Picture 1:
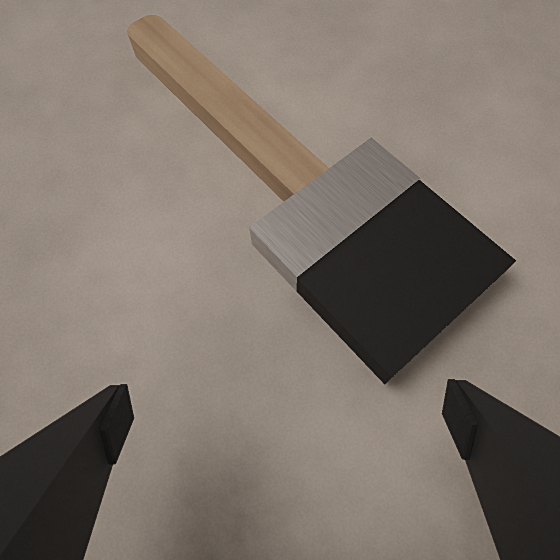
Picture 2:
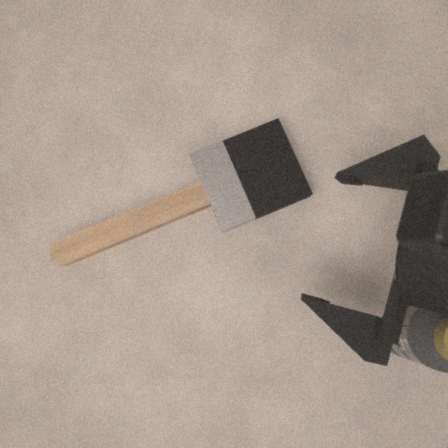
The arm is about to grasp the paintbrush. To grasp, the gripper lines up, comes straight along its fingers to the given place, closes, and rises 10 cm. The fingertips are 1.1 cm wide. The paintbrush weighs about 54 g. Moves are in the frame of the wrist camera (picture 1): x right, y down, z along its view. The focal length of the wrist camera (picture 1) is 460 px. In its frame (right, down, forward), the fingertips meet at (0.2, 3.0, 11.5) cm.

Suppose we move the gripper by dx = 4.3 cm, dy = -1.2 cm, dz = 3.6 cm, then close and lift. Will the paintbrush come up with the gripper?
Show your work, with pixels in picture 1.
Open fingertips: (298, 335) and (537, 331)
Their height above the table: 1.1 cm
Way in: clear.
The fingers overlap it by 0.8 cm from their tips.
They meet a corner or a slope.
That's too steep for friction to hold.
Answer: No

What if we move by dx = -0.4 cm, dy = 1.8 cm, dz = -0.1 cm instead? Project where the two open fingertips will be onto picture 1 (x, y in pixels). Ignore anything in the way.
(115, 475) and (431, 471)

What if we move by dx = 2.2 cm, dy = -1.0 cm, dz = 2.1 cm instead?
(227, 347) and (492, 343)
